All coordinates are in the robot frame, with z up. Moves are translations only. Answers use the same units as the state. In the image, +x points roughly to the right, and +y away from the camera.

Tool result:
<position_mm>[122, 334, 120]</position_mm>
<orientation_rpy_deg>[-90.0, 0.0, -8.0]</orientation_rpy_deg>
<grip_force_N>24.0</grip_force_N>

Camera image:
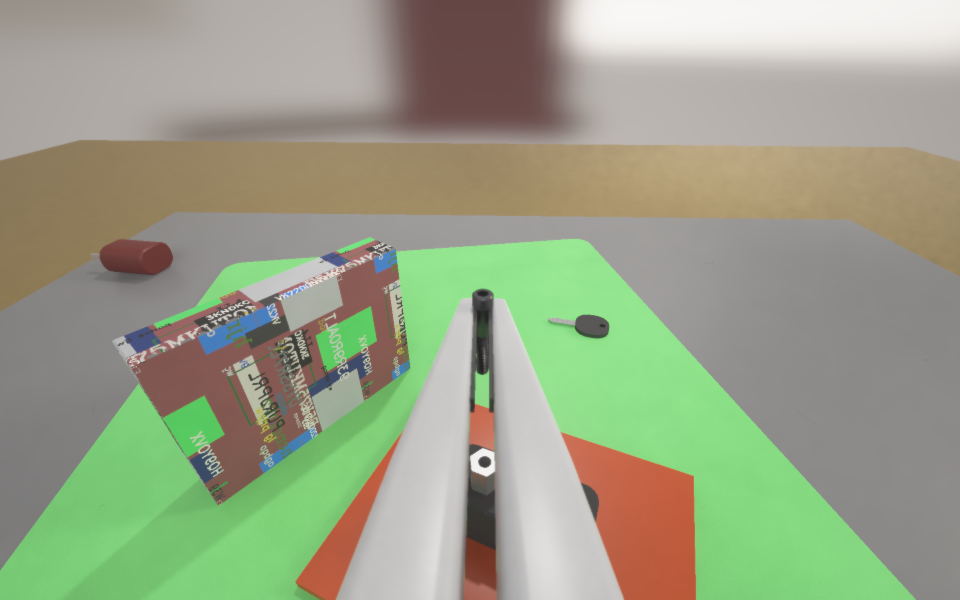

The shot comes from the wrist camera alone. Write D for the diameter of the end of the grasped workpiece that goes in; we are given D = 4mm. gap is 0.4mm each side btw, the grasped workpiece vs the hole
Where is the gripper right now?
[122, 334, 120]
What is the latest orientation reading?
[-90.0, 0.0, -8.0]
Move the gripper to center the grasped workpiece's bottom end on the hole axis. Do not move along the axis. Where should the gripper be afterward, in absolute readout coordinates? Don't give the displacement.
[122, 325, 120]
